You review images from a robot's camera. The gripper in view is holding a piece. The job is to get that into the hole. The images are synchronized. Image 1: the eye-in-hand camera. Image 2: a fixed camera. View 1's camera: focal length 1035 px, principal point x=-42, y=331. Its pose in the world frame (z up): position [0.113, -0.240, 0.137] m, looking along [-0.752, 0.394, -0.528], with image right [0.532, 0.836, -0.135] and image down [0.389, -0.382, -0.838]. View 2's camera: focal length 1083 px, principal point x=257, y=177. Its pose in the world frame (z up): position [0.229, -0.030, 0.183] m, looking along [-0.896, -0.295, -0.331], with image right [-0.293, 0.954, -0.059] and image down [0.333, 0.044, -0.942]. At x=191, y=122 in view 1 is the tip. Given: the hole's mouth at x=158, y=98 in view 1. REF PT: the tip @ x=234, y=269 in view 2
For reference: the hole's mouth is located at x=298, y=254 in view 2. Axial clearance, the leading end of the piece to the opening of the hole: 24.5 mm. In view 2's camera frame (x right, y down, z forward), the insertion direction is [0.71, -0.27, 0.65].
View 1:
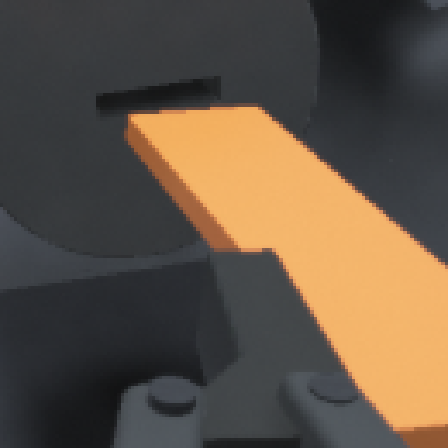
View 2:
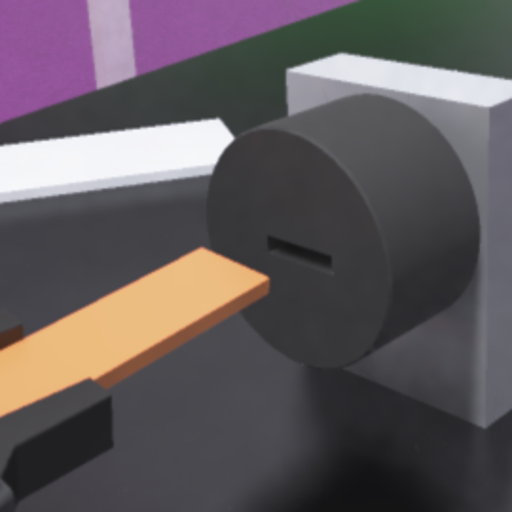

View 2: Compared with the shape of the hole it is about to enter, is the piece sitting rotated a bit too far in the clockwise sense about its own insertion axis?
Yes
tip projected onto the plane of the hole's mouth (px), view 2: x=298, y=240
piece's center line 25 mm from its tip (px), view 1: x=246, y=178

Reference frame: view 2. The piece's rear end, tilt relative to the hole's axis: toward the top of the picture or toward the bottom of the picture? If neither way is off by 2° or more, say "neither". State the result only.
down
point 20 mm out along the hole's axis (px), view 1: x=184, y=135
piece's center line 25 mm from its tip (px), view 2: x=168, y=306
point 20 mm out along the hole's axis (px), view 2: x=247, y=278

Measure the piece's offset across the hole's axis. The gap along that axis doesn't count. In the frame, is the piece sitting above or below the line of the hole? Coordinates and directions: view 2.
Above

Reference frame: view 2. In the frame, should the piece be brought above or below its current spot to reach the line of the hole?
Below
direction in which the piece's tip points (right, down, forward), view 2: [0.65, -0.30, 0.70]

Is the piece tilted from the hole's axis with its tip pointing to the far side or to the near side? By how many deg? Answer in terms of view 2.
4° to the far side

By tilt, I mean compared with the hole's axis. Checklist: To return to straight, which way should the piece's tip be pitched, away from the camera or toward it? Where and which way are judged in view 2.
The tip should be pitched 4° toward the camera.
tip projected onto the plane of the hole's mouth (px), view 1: x=158, y=78

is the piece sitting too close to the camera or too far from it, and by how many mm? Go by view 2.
too close to the camera, 2.2 mm

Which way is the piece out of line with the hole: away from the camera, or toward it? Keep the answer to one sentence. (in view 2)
It is out of line toward the camera.
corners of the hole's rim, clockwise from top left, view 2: x=267, y=234, x=331, y=256, x=332, y=274, x=268, y=252

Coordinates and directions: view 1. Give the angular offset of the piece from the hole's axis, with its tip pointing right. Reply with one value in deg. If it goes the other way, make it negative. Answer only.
-5
